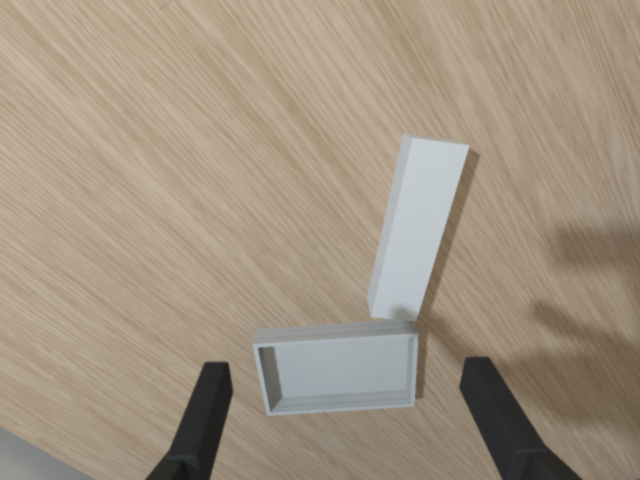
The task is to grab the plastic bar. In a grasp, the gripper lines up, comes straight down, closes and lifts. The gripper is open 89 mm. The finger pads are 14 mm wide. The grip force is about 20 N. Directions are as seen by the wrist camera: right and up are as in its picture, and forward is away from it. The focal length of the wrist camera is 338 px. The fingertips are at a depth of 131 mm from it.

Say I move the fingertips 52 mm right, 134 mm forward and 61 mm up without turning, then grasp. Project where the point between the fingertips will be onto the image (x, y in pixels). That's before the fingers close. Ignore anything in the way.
(399, 229)

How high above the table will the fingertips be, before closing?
17 mm

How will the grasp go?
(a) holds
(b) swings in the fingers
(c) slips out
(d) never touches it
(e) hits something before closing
a

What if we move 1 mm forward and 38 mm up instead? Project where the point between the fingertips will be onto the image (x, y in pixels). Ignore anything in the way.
(345, 278)

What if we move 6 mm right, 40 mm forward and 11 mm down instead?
(352, 364)
